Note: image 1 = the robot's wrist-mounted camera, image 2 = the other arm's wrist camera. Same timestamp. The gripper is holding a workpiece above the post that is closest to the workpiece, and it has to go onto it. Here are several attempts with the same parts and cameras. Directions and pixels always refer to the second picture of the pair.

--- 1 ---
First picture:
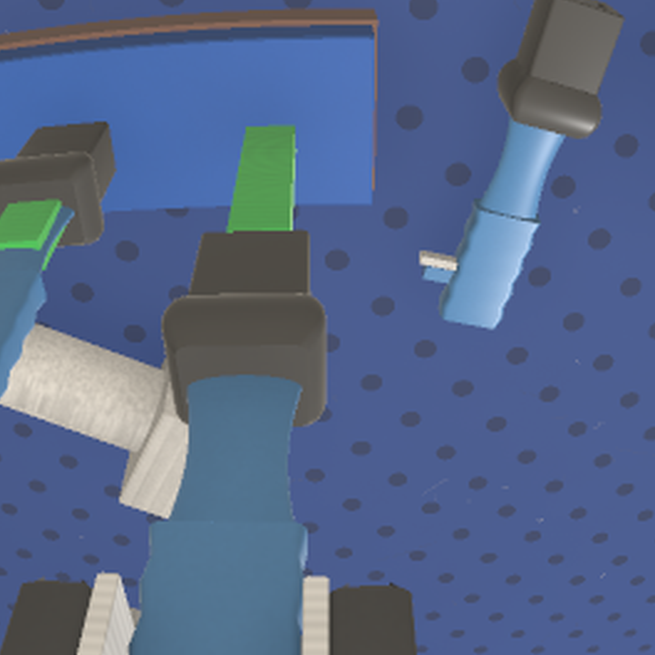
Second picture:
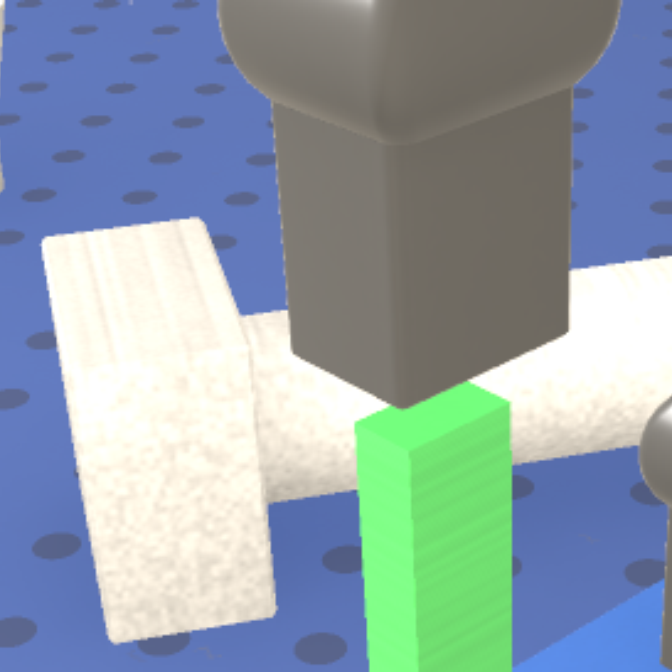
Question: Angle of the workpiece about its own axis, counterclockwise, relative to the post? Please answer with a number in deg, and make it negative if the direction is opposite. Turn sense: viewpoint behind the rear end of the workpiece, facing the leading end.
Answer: 0

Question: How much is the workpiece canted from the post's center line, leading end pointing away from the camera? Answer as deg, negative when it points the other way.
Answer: 0

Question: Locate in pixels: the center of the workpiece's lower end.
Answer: (431, 344)

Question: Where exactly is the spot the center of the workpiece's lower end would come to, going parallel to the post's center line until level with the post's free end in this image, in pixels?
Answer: (433, 412)

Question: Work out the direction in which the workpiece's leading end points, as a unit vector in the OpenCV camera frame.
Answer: [0.04, 0.82, 0.57]

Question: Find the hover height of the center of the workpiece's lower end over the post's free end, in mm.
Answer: 4.7 mm

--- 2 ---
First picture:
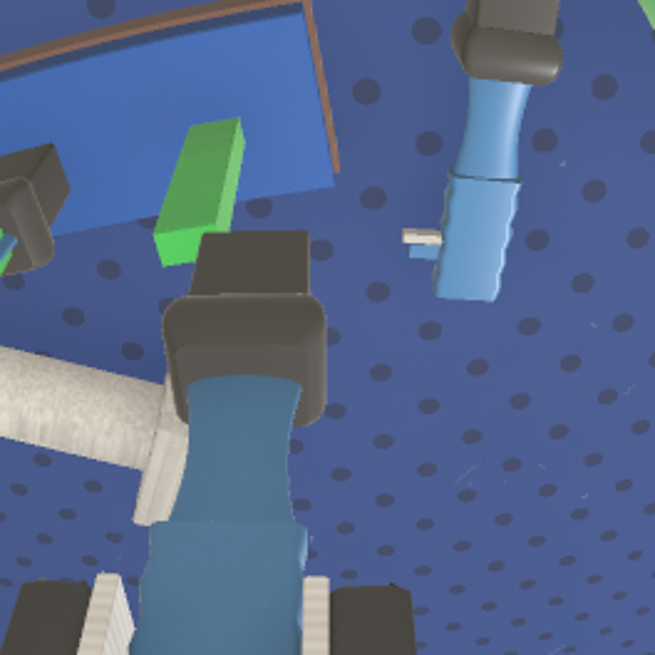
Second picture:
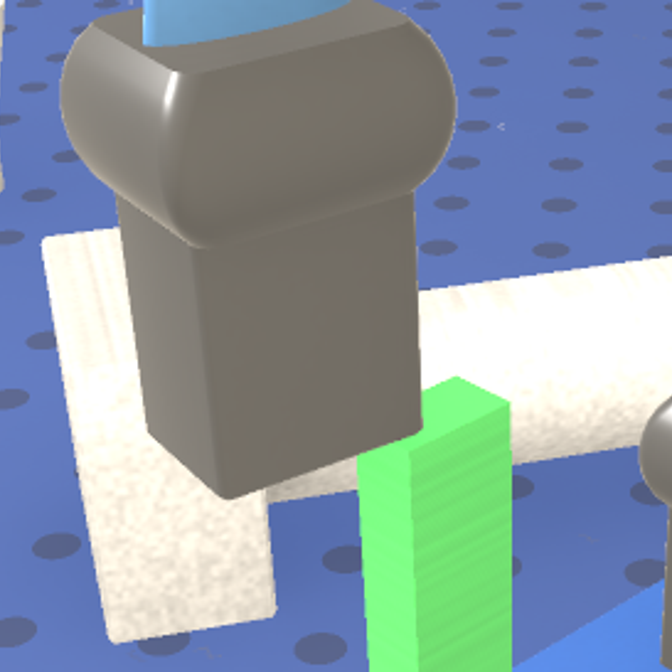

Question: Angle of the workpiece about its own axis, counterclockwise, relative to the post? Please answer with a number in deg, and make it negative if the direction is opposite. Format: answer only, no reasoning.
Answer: -9

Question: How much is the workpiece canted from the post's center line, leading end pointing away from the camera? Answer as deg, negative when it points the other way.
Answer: 0

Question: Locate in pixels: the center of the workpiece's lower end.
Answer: (284, 432)

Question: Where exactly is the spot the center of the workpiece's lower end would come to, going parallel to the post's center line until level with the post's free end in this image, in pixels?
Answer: (284, 435)

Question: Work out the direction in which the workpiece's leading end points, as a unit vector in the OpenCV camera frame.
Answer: [0.04, 0.82, 0.57]

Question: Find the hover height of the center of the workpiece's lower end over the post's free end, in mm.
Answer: 0.1 mm

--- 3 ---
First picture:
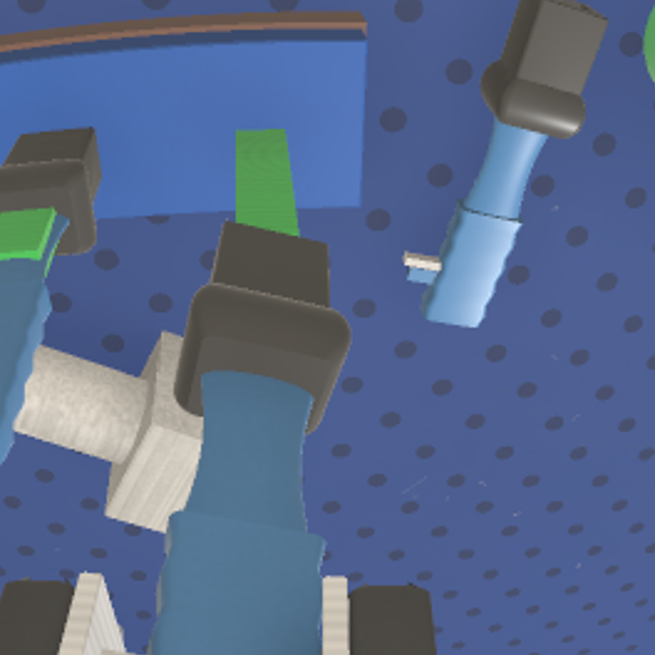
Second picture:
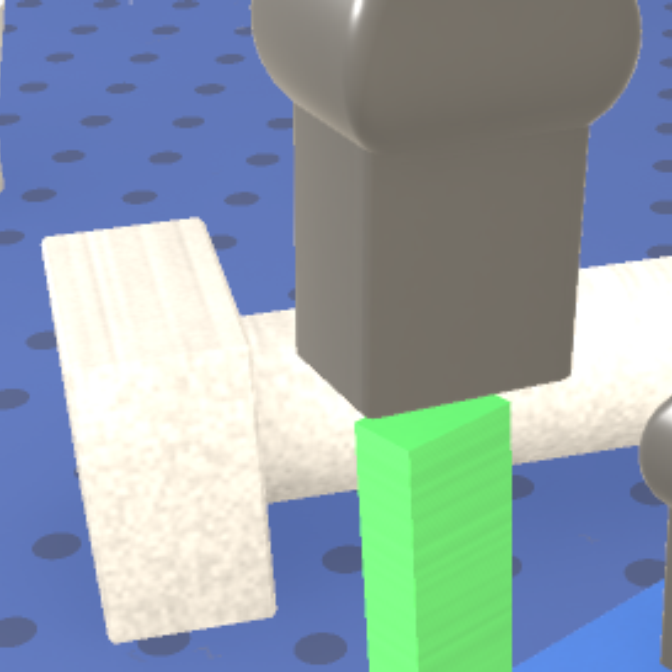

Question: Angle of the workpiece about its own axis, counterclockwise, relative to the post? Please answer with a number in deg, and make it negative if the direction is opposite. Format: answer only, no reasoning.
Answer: -15

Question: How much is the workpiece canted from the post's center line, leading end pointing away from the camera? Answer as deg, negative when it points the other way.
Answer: -3

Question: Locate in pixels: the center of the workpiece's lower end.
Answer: (432, 367)

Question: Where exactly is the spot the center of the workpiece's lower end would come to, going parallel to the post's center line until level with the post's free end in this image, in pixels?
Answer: (433, 412)

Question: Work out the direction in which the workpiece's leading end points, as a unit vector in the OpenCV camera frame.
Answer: [-0.02, 0.85, 0.52]

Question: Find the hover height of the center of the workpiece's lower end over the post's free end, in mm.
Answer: 3.1 mm

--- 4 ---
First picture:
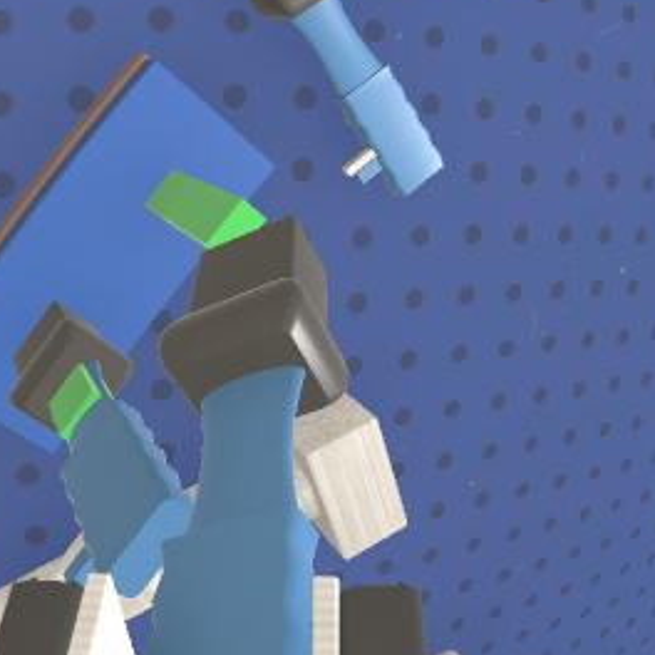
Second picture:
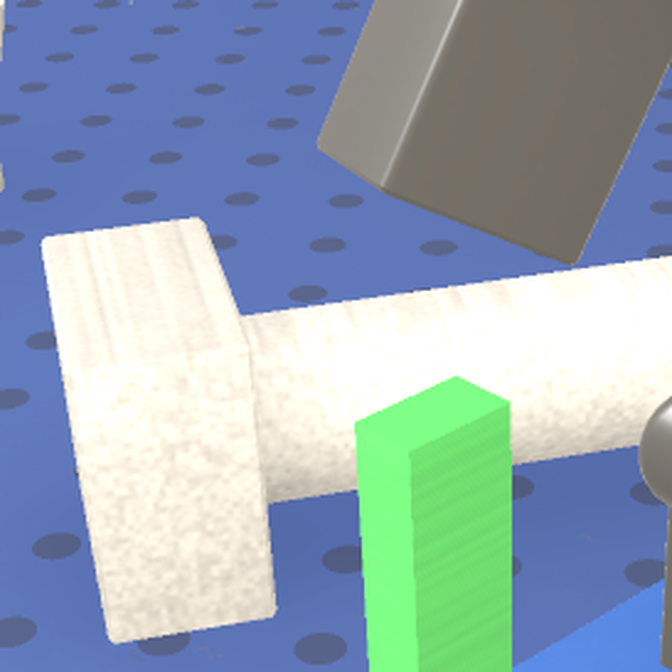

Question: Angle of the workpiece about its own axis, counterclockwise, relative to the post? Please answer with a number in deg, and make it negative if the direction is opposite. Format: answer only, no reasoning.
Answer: -18

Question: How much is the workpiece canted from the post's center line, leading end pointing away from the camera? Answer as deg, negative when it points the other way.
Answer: -17

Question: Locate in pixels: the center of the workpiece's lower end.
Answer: (444, 207)

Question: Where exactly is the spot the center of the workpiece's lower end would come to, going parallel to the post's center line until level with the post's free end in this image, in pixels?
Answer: (449, 397)

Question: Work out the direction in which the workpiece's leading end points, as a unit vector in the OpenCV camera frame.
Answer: [-0.40, 0.87, 0.28]

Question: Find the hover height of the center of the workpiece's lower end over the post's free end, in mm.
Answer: 12.8 mm

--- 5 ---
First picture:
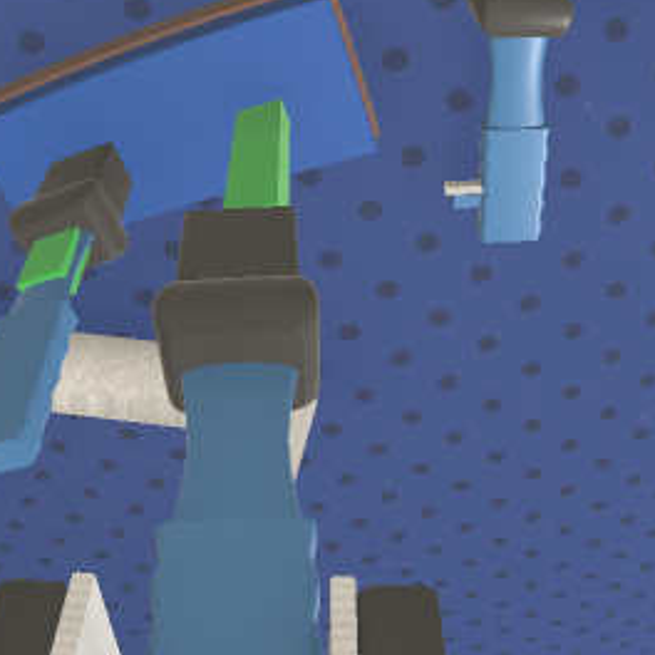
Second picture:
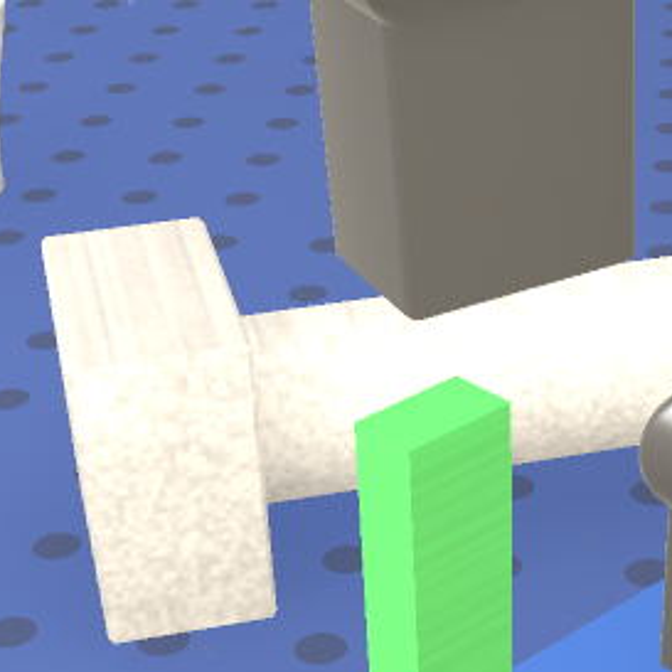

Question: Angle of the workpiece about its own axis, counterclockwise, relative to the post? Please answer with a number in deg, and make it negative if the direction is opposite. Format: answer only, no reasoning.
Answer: -16

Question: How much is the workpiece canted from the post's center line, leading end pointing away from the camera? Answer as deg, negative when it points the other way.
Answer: 1

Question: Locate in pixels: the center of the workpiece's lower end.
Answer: (483, 257)

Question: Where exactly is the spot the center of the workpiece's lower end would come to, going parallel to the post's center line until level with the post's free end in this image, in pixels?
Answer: (486, 446)

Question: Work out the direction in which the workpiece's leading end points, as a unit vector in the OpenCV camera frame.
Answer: [0.07, 0.82, 0.57]

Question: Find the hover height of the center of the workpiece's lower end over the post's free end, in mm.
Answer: 12.3 mm

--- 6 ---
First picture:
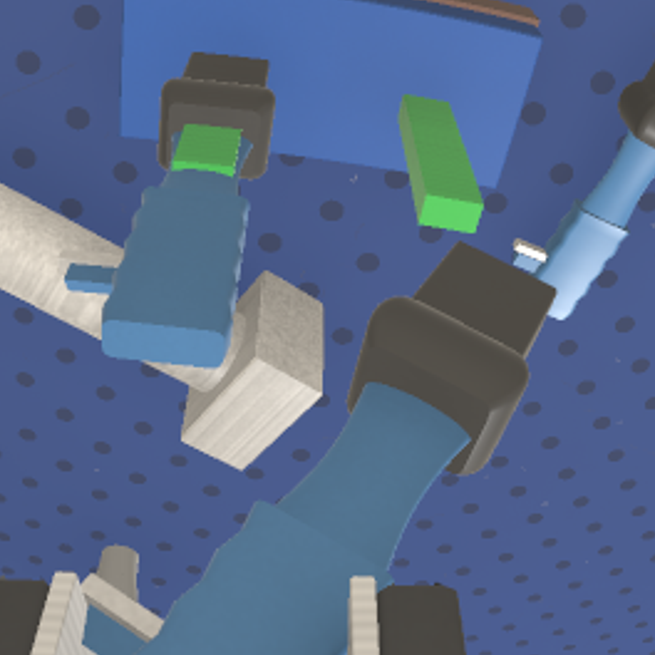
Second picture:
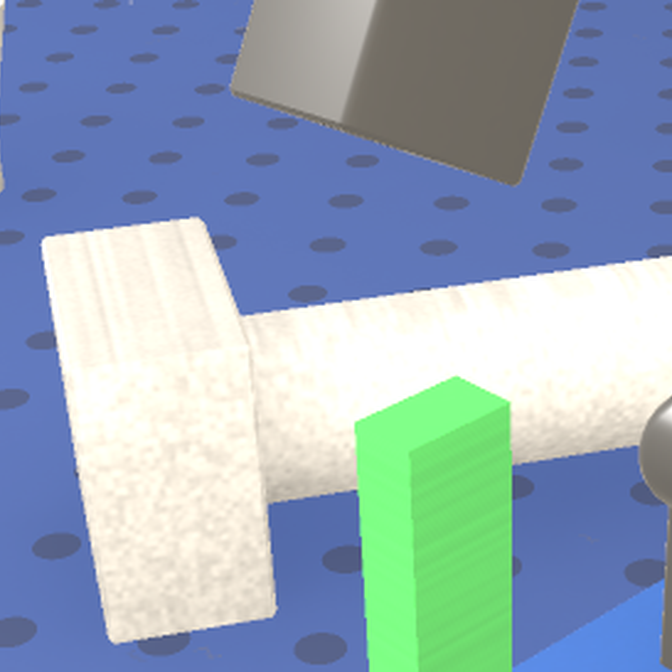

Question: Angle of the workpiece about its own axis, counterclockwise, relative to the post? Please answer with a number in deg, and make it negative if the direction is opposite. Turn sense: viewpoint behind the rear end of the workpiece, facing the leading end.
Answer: -1

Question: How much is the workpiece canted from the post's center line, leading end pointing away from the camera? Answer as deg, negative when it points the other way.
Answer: -21

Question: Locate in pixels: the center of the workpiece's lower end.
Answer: (375, 142)

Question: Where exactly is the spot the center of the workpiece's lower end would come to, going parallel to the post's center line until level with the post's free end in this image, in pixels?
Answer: (389, 432)

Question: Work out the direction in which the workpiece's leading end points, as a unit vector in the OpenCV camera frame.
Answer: [-0.30, 0.93, 0.22]

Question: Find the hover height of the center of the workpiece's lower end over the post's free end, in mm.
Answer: 18.5 mm
